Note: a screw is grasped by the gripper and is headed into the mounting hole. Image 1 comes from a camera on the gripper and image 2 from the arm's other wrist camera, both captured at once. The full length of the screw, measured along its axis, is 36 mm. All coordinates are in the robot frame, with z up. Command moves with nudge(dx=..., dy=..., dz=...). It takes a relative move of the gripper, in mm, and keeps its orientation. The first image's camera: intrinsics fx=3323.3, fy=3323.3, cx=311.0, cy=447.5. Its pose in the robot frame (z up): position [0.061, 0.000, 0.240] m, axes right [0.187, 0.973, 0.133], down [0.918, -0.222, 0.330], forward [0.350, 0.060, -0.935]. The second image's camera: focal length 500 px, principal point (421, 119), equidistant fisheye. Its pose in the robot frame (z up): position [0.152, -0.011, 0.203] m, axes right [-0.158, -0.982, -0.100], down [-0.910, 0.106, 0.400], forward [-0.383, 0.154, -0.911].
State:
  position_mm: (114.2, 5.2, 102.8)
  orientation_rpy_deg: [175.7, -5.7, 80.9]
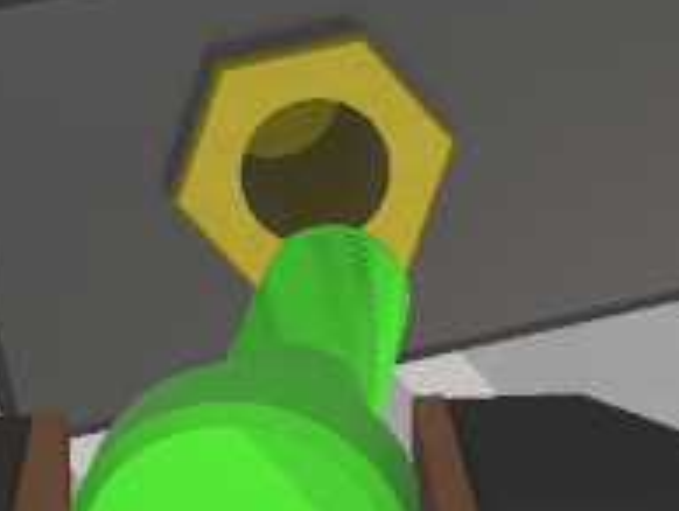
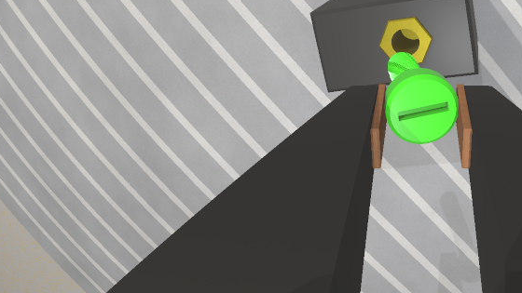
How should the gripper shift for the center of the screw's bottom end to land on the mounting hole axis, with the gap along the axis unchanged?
nudge(dx=0.3, dy=2.2, dz=0.0)
